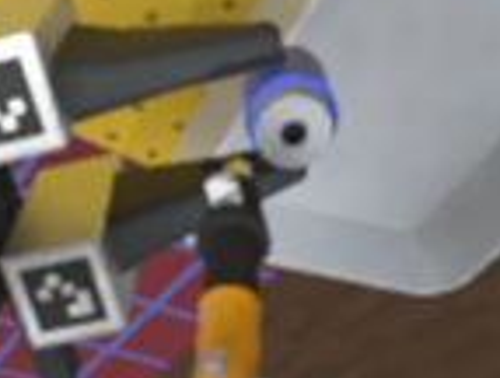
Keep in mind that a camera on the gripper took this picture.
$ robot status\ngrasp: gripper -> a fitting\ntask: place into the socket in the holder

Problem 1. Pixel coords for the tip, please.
(236, 170)
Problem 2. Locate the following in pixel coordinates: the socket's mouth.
(294, 133)
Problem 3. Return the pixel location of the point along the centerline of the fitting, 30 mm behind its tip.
(228, 324)
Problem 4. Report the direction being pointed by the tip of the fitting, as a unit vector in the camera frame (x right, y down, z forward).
[0.08, -0.71, 0.70]
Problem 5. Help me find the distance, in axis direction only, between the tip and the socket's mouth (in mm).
18.5 mm
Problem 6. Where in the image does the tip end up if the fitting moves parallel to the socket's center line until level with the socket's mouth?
(235, 125)
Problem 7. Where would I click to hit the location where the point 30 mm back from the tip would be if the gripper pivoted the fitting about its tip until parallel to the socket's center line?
(240, 271)
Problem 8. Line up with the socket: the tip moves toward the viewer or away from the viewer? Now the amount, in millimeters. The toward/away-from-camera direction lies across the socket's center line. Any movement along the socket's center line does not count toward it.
Away, 2.4 mm
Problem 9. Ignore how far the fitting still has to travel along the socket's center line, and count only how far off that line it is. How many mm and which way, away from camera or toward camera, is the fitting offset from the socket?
2.4 mm toward the camera.
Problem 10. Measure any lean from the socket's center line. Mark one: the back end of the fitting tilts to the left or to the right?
left
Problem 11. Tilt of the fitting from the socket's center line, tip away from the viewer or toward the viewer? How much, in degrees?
Toward, 13 degrees
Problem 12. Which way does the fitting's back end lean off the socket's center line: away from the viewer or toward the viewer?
Away
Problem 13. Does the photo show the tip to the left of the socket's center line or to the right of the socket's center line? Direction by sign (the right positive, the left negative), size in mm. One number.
-8.7
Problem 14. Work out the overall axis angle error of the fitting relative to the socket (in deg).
14 degrees
